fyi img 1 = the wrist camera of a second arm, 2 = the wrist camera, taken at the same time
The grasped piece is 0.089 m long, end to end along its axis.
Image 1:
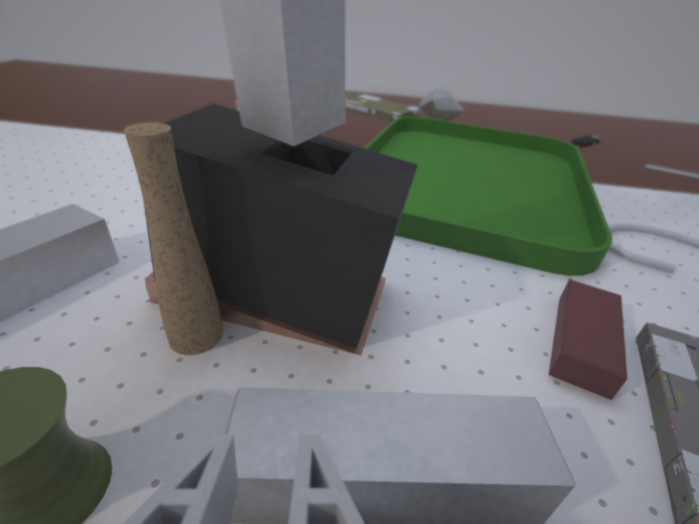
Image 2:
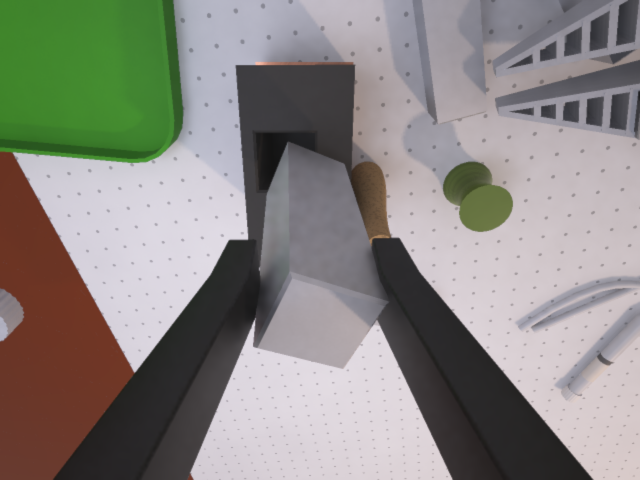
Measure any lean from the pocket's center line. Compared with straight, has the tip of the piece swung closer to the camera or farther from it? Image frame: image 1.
farther

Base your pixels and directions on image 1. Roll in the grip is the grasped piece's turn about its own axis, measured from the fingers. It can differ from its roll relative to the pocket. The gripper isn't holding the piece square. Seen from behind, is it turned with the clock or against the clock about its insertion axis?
It's turned with the clock.

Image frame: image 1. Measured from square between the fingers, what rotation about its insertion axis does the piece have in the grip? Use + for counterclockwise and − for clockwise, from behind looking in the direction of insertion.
-24°

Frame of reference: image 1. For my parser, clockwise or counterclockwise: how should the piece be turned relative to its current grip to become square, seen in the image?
counterclockwise

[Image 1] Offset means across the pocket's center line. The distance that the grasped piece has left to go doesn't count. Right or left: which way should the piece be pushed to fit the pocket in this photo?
It should be pushed to the right.

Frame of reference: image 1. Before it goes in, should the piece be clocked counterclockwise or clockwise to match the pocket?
counterclockwise

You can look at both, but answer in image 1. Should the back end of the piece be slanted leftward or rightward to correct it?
It should be slanted rightward.

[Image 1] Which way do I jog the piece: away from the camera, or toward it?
away

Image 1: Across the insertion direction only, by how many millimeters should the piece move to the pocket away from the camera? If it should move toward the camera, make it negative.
+7 mm

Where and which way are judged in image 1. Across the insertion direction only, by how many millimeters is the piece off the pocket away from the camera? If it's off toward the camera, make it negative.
-7 mm
